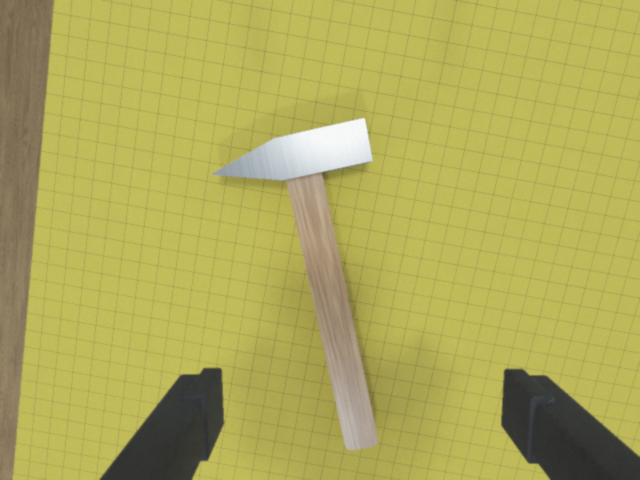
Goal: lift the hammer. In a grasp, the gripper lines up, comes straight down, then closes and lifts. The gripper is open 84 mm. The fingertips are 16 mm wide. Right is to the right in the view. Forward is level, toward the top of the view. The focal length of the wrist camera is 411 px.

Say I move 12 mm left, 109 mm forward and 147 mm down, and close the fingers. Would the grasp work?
No.

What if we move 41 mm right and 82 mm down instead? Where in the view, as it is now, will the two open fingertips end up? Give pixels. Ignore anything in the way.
(347, 313) and (516, 313)

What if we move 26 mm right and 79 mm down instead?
(316, 315) and (488, 315)

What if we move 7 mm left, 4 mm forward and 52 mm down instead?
(238, 324) and (434, 324)

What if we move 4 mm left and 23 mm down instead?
(227, 363) and (461, 363)

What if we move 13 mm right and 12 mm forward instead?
(266, 358) and (548, 358)

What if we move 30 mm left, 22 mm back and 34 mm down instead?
(170, 403) and (383, 404)

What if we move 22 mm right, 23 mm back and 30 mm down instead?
(301, 412) and (521, 413)
